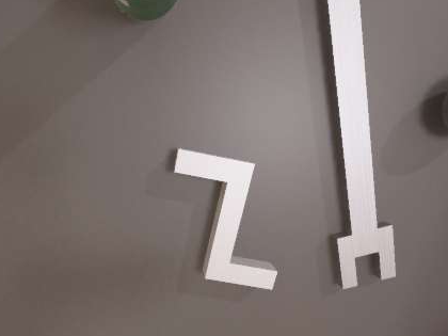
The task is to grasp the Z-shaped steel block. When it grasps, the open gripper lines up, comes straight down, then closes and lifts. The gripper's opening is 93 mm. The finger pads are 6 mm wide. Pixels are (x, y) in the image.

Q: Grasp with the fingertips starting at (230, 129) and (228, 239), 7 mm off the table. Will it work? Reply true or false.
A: false
